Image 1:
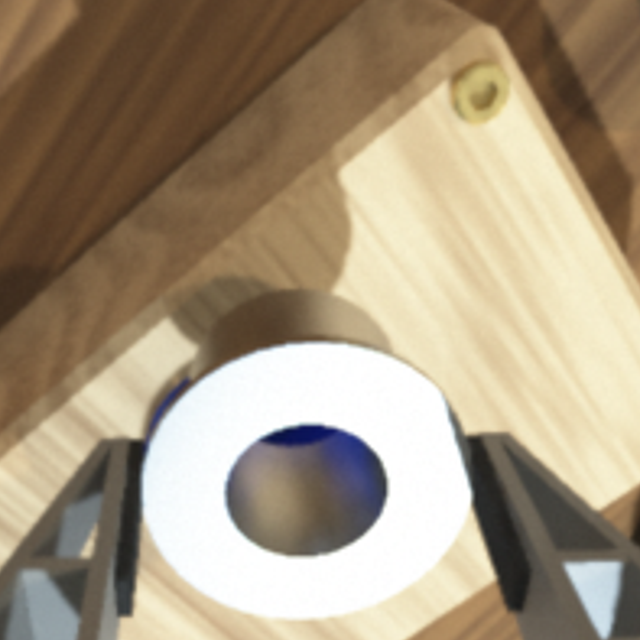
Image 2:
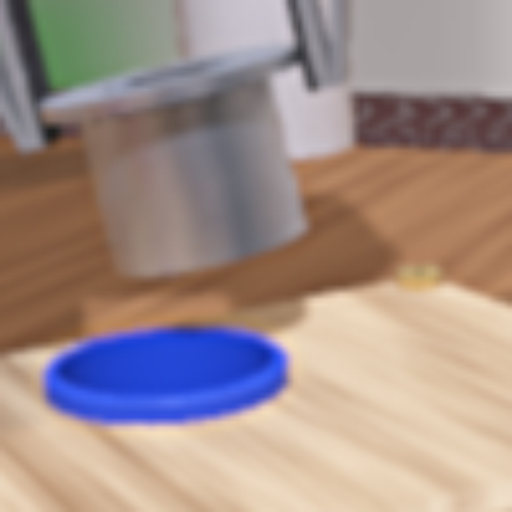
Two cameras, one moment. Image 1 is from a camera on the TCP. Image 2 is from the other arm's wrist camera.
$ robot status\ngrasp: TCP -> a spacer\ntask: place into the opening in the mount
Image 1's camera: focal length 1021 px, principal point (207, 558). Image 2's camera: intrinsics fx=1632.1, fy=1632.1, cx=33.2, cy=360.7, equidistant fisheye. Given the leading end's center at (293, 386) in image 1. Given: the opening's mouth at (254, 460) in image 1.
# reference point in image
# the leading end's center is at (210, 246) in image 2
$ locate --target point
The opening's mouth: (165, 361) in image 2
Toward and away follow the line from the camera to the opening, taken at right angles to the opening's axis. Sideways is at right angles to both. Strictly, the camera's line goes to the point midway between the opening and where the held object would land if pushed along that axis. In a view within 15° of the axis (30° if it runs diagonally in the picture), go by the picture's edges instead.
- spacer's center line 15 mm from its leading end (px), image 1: (301, 453)
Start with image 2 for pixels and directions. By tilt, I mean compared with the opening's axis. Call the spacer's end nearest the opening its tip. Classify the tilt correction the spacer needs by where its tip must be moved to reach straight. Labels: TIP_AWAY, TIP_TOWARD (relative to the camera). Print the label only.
TIP_AWAY
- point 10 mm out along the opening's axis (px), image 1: (269, 500)
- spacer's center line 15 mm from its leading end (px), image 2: (183, 134)
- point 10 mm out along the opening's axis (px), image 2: (159, 282)
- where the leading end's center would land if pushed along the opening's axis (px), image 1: (275, 348)
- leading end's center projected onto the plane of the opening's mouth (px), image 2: (215, 322)
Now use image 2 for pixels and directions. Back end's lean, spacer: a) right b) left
b
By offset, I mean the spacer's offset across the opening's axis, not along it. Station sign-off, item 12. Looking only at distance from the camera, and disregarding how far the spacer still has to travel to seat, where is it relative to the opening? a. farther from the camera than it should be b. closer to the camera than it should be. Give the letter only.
a
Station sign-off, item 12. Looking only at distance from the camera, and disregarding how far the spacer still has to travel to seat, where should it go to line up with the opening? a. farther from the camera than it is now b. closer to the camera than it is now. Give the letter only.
b
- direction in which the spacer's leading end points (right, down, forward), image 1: [0.01, -0.62, 0.78]
